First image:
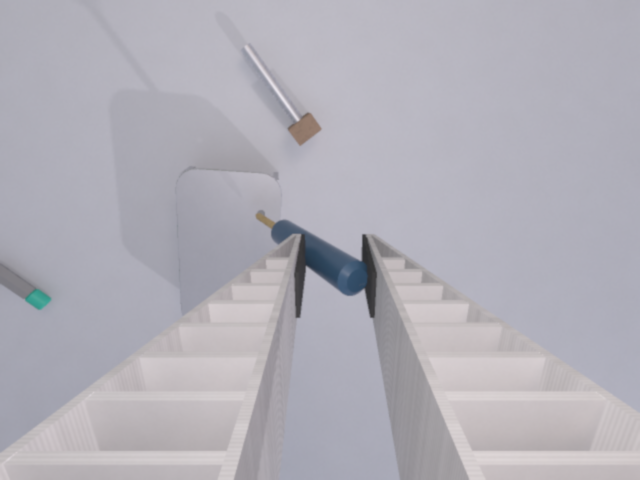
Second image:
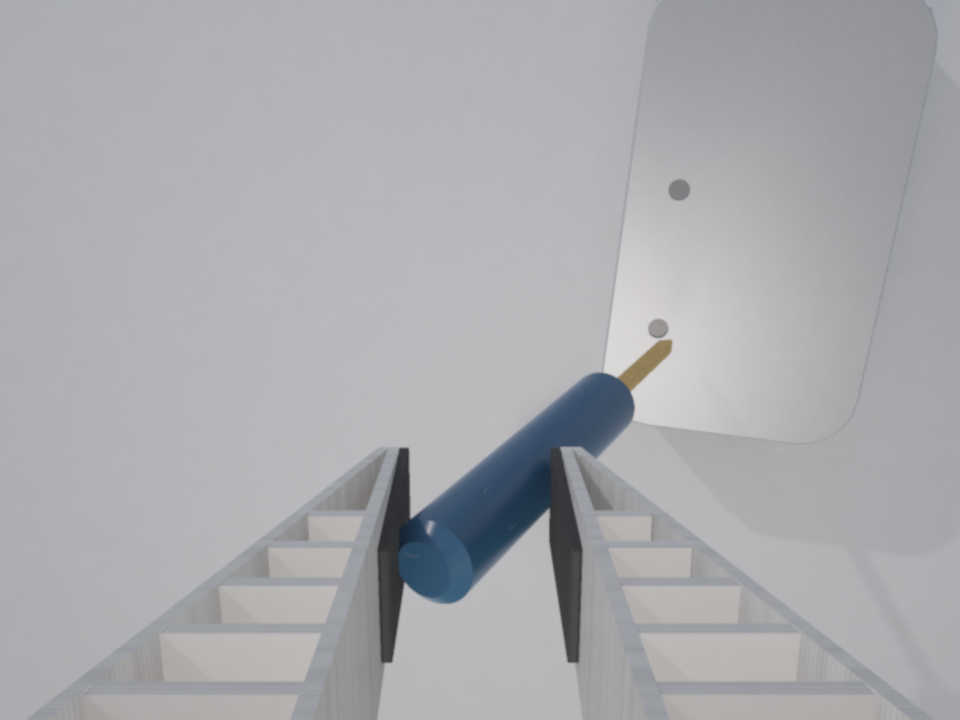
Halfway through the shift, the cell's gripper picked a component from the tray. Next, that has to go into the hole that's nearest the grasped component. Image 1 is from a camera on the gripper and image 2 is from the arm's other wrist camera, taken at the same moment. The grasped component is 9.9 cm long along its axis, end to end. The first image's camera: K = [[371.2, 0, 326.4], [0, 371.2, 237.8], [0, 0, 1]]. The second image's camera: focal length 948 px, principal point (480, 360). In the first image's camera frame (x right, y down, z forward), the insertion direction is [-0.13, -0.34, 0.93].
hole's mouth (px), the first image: (261, 213)
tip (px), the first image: (255, 214)
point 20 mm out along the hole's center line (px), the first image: (259, 224)
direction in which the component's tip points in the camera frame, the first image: [-0.47, -0.26, 0.84]
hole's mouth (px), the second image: (658, 328)
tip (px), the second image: (671, 340)
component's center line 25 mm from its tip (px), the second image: (630, 378)
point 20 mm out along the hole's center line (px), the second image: (663, 355)
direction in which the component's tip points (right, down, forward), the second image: [0.47, -0.30, 0.83]
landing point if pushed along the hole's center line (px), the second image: (669, 334)
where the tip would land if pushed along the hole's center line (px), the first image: (256, 211)
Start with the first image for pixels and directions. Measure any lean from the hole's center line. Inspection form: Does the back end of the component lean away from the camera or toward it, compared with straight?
The back end leans 7° toward the camera.
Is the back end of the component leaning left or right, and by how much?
Right, 20°
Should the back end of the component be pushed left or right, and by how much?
Left, 20°
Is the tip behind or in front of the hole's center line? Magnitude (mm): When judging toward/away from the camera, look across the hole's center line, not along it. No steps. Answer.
1 mm in front
